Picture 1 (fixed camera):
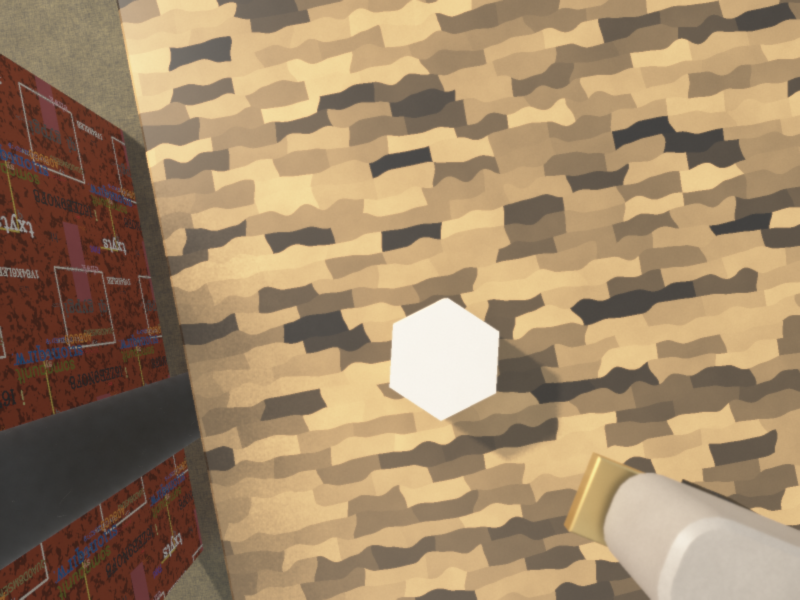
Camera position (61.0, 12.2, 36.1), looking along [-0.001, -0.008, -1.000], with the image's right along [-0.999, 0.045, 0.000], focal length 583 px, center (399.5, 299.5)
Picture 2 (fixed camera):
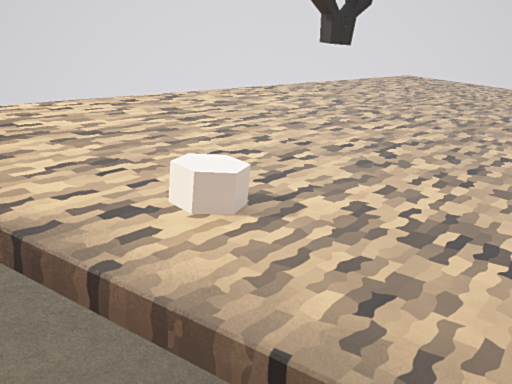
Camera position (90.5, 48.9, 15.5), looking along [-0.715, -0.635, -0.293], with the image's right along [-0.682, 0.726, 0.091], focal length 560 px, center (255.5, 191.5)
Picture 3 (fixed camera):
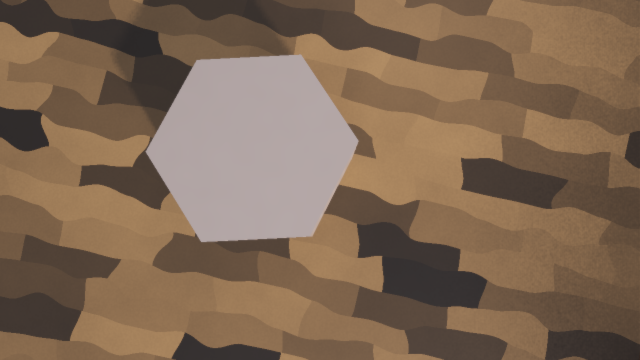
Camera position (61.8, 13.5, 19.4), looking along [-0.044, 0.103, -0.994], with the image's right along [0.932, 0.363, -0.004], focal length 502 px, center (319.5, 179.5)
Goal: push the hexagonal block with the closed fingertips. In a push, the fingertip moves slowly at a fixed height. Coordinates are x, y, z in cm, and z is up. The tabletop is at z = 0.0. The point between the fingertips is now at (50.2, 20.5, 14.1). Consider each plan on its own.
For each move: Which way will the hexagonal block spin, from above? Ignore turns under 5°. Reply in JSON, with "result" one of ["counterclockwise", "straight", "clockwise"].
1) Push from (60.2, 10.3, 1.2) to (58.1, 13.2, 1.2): {"result": "clockwise"}
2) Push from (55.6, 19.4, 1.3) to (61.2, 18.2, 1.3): {"result": "clockwise"}
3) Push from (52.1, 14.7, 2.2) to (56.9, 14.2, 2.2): {"result": "counterclockwise"}
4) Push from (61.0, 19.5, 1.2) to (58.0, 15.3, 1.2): {"result": "counterclockwise"}
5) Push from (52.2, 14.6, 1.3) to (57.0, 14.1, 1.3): {"result": "counterclockwise"}
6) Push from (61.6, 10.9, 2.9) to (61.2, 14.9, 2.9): {"result": "counterclockwise"}
